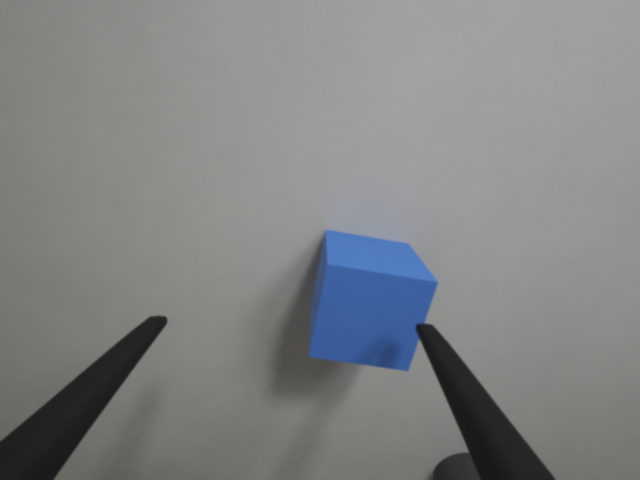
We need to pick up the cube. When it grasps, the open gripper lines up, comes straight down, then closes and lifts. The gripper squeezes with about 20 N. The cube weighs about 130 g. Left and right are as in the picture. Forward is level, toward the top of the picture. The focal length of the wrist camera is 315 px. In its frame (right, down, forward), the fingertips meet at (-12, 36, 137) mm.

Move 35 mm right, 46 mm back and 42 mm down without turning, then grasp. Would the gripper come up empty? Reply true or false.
true

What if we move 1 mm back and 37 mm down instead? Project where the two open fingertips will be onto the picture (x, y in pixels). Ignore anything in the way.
(199, 282) and (396, 288)

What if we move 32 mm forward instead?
(154, 251) and (423, 260)
